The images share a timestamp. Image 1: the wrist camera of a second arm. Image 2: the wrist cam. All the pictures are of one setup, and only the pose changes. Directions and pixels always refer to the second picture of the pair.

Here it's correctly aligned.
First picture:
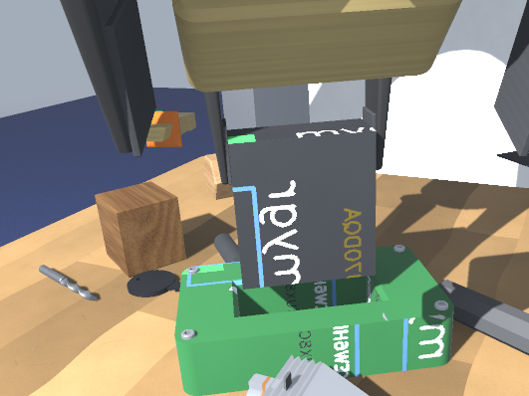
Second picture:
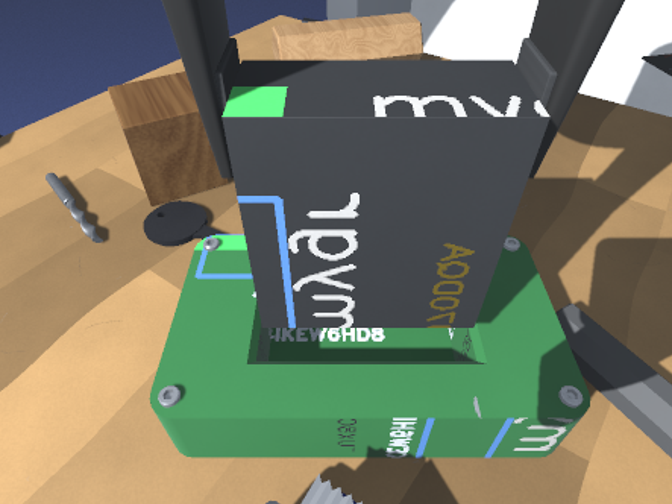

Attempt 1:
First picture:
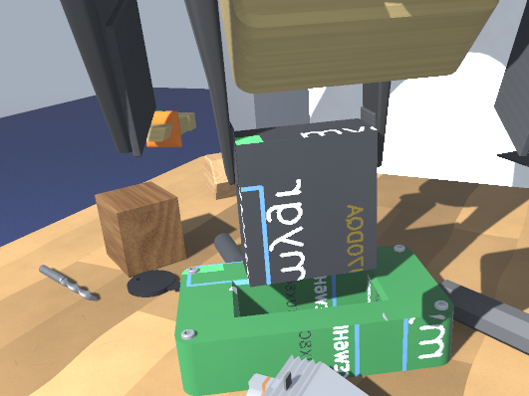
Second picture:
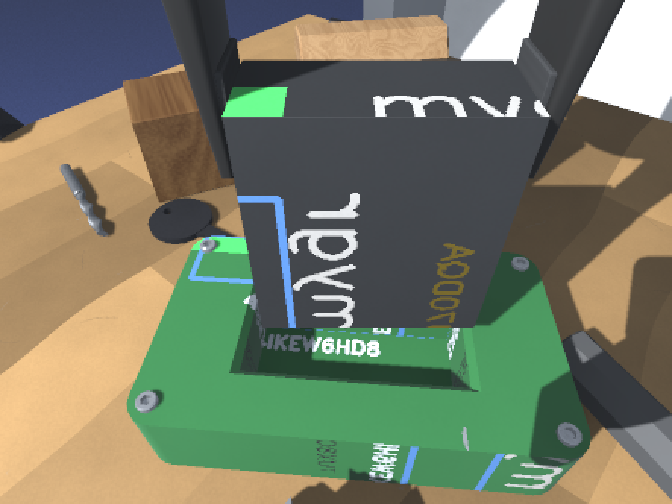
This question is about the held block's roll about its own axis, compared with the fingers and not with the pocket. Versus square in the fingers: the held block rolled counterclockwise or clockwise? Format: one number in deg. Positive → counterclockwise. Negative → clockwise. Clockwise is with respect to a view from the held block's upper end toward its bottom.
0
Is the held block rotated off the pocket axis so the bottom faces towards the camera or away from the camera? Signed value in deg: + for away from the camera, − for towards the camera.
0
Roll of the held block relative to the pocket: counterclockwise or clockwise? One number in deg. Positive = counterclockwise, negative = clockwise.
5
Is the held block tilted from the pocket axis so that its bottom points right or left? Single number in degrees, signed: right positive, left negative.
0
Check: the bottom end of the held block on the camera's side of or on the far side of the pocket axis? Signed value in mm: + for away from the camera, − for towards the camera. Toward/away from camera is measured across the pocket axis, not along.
6.7
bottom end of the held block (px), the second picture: (365, 293)
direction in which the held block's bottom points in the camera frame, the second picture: [0.00, 0.72, 0.70]

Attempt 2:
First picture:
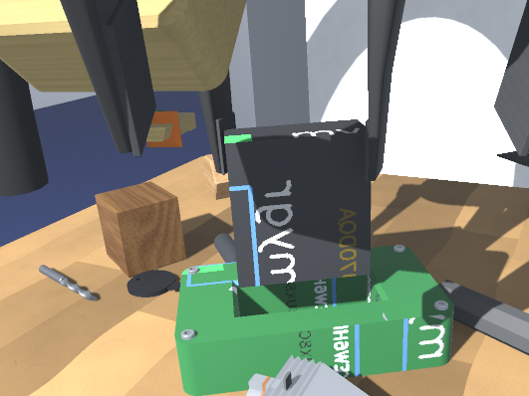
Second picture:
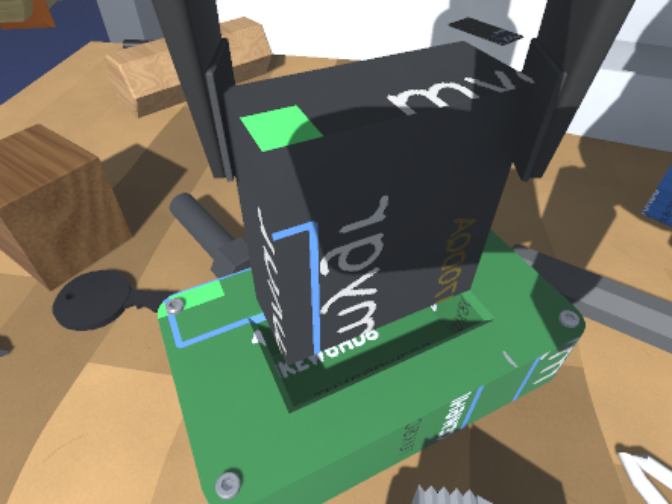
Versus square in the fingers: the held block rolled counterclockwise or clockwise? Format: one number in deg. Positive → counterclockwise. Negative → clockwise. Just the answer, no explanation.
26
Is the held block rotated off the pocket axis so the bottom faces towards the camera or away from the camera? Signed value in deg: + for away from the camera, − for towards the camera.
0
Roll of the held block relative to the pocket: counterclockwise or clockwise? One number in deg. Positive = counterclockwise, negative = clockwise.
0
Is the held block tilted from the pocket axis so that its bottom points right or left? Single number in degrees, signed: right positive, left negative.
0
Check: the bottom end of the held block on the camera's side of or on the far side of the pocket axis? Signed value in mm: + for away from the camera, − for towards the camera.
1.0
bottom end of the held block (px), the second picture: (364, 294)
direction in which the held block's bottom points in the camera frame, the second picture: [-0.01, 0.72, 0.69]

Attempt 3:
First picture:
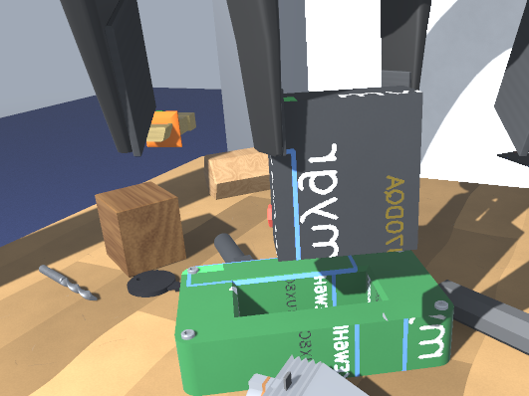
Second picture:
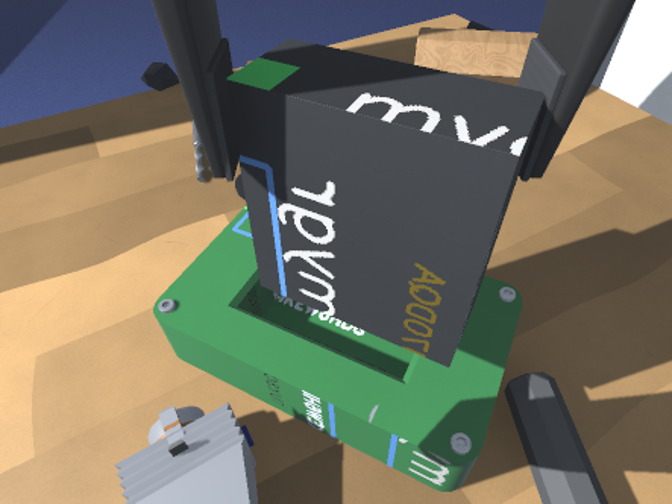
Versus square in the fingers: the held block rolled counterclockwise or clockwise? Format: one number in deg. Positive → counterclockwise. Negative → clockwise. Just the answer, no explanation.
-28
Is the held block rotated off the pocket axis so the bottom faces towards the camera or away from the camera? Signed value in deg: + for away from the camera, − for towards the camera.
-2
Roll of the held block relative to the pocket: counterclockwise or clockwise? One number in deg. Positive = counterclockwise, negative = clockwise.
-1
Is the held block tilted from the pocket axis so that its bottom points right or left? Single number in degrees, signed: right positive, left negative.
-2
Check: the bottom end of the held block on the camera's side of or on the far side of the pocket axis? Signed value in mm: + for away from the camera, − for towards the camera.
-13.6
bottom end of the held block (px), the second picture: (366, 293)
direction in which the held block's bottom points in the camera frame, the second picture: [0.00, 0.72, 0.70]

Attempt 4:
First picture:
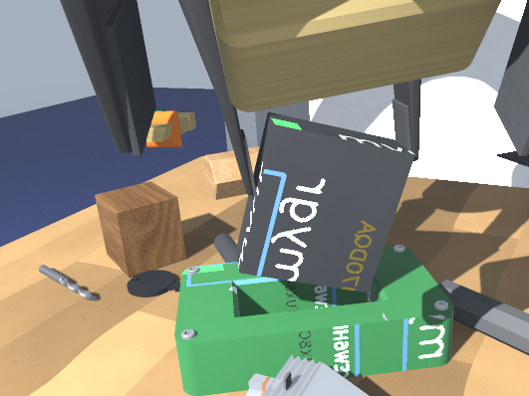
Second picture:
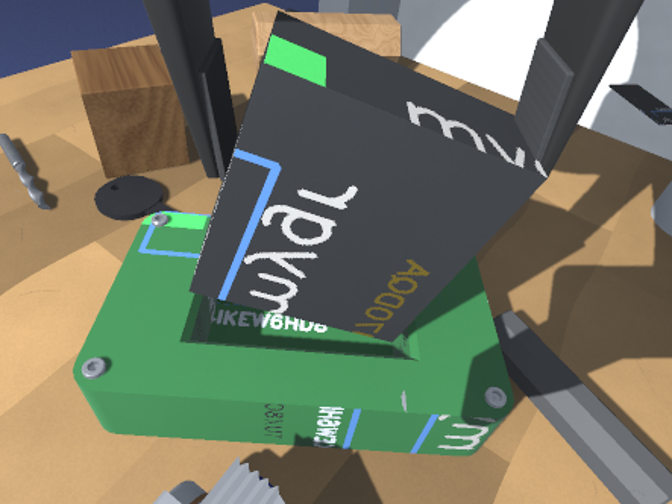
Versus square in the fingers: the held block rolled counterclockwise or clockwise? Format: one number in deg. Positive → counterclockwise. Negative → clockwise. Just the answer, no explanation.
0
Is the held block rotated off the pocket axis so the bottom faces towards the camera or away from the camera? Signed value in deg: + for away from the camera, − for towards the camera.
0
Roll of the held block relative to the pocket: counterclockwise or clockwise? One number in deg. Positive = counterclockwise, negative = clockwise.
1
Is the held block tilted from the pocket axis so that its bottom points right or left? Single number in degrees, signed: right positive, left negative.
-17
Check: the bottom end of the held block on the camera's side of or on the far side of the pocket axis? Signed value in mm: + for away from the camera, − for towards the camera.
-1.9
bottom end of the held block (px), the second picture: (299, 284)
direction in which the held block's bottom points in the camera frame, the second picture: [-0.40, 0.65, 0.65]

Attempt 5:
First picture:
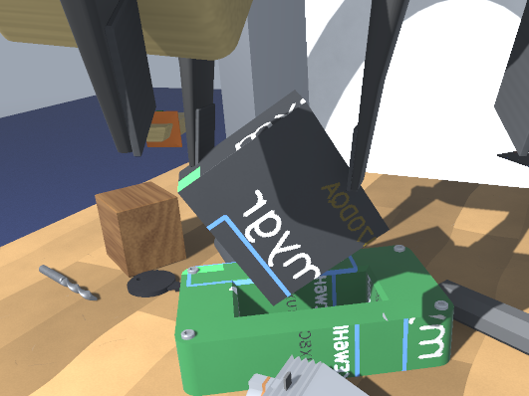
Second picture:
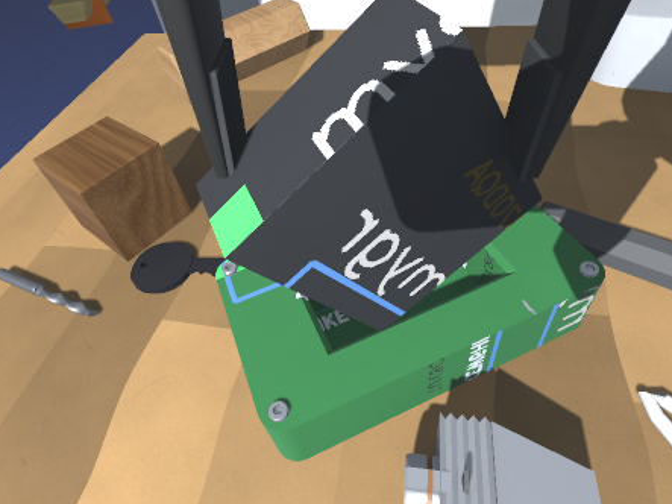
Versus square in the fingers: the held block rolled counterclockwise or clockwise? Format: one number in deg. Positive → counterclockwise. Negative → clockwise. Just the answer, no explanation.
30
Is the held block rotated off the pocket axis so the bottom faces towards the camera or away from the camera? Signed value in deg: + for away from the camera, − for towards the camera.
19
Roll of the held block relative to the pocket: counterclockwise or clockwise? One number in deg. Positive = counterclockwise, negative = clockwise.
1
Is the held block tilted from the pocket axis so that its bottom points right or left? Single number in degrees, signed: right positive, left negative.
25
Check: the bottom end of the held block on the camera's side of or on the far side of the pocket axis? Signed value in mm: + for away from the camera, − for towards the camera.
-2.4
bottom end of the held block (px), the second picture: (435, 240)
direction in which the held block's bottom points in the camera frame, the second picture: [0.55, 0.37, 0.75]
